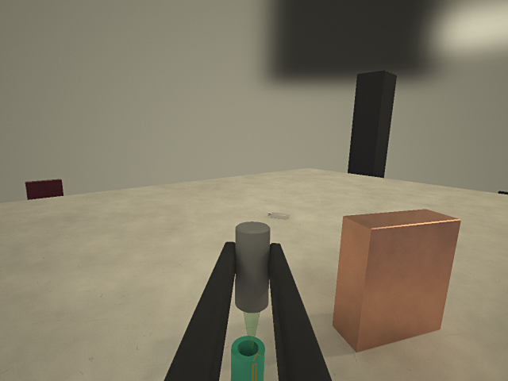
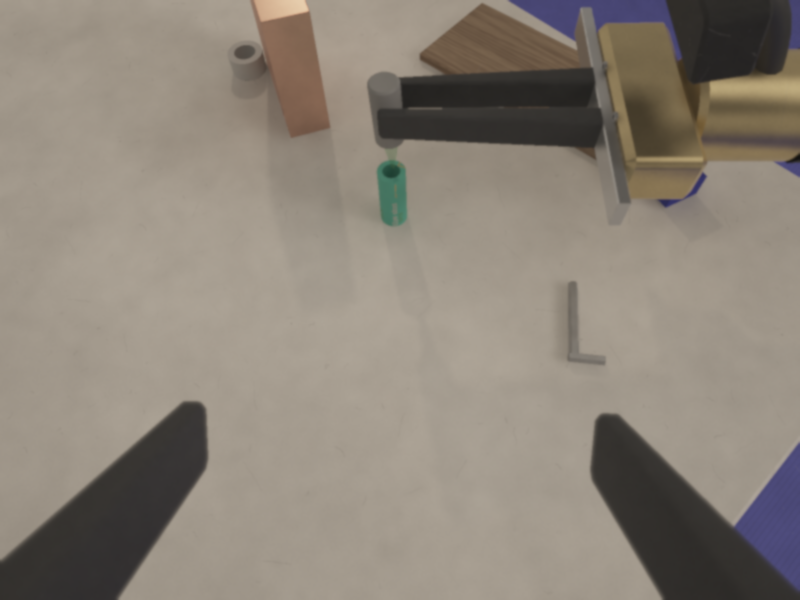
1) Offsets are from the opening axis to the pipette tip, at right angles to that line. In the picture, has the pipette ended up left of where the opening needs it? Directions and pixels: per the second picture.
No
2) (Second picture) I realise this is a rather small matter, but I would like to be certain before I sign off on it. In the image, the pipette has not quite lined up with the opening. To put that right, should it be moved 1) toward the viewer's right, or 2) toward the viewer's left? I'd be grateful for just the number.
2
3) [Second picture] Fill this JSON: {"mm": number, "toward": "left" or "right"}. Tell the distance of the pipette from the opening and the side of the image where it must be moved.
{"mm": 1.2, "toward": "left"}
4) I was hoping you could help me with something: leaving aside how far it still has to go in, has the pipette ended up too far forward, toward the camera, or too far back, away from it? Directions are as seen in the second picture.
back
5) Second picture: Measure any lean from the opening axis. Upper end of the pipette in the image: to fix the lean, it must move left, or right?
right
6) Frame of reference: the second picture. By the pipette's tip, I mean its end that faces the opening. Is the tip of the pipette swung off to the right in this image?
Yes.
